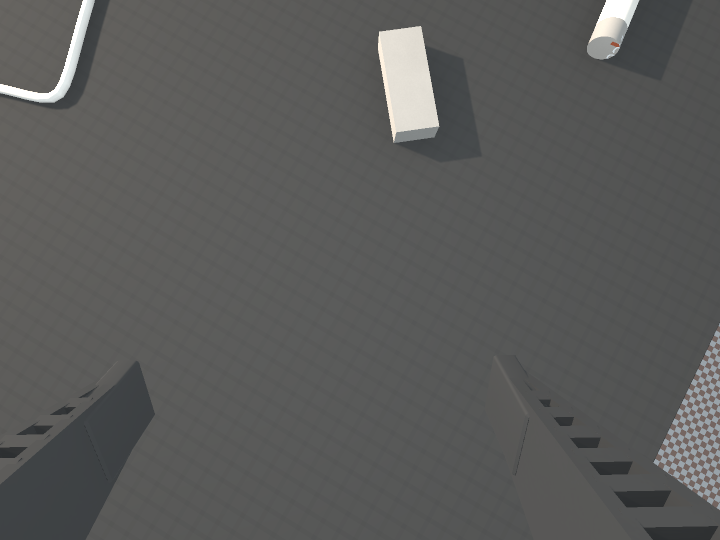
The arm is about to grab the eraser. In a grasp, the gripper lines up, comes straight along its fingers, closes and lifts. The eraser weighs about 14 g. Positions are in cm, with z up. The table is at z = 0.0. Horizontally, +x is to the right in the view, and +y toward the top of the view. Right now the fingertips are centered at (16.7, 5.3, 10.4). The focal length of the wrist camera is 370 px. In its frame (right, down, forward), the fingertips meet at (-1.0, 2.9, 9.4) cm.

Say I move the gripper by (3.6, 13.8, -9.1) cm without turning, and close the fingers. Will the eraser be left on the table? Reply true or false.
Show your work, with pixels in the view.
Open fingertips: (326, 87) and (485, 86)
Their height above the table: 1.3 cm
Way in: clear.
The fingers overlap it by 0.4 cm from their tips.
Width at the pads: 2.4 cm
Once gripped, the pads press on it about 5° from head-on.
Weight: about 14 g
Center of mass: (407, 85)
The pads can hold that.
Answer: false

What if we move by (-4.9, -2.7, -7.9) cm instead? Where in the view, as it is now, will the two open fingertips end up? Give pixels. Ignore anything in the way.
(135, 412) and (323, 409)
